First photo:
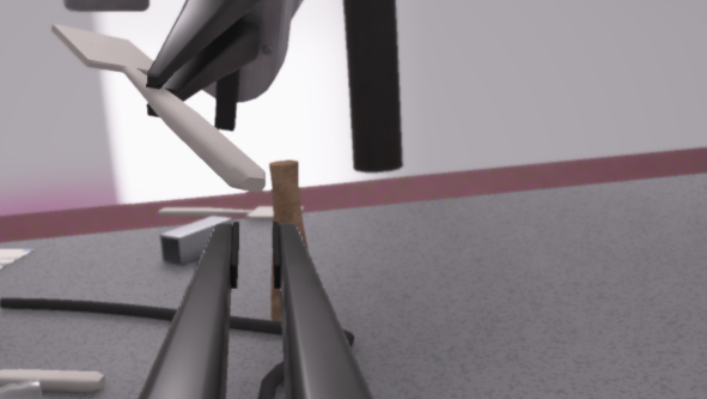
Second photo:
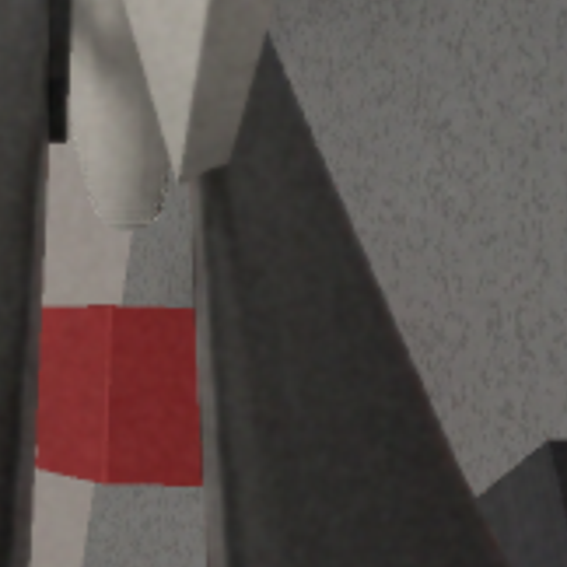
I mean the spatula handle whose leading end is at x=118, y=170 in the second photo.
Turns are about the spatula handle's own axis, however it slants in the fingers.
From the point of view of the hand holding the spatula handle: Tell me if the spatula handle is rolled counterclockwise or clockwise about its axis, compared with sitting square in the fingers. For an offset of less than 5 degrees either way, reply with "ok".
Counterclockwise
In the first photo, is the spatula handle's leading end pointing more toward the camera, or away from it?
Toward
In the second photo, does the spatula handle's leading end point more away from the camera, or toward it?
Away
